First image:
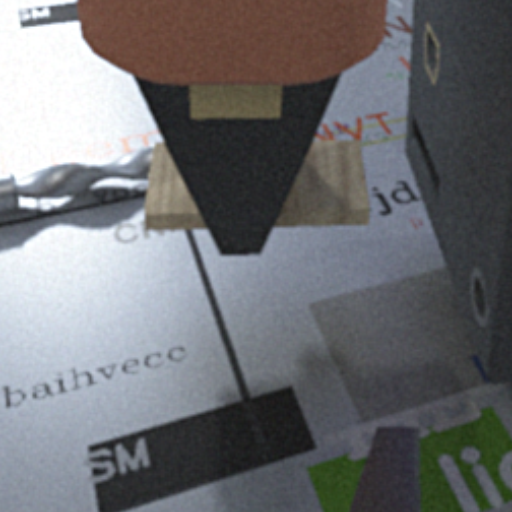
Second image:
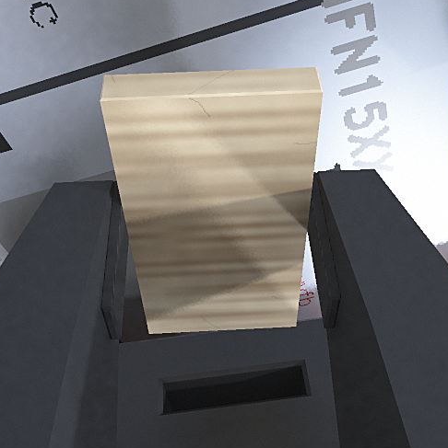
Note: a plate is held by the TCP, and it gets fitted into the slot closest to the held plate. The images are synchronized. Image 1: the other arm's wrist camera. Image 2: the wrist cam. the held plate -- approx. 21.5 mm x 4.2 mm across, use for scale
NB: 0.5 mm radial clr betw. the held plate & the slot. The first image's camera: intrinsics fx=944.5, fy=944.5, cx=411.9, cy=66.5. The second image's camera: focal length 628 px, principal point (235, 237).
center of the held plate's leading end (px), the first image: (364, 180)
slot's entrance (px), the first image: (424, 157)
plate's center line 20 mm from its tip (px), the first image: (264, 182)
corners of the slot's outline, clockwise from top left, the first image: (413, 115), (438, 180), (437, 202), (411, 136)
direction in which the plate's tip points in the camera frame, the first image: [0.99, 0.00, 0.17]
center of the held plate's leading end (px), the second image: (222, 318)
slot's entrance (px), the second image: (233, 386)
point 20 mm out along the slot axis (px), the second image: (219, 312)
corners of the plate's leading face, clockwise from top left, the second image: (150, 310), (292, 303), (295, 327), (149, 334)
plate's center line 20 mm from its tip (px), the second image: (218, 229)
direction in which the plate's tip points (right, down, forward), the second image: [0.01, 0.65, 0.76]
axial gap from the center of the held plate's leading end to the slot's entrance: 12 mm
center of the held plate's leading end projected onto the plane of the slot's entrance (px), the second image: (230, 362)
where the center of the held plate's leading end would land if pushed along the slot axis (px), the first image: (423, 175)
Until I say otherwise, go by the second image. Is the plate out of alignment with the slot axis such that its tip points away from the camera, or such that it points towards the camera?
away
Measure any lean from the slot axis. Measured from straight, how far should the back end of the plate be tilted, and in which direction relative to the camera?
2°, away from the camera
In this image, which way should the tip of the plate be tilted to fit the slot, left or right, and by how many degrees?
Right, 4 degrees
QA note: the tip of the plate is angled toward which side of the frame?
Left
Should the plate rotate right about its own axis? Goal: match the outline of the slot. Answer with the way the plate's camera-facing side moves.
yes
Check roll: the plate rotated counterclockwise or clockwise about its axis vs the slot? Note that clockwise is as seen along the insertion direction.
clockwise
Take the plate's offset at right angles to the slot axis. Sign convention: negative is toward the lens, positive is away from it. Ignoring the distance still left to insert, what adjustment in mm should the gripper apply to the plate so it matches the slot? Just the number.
-4
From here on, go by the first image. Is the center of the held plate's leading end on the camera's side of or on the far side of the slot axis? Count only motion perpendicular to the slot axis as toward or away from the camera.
far side
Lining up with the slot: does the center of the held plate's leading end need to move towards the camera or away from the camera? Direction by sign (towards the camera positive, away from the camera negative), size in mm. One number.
+3
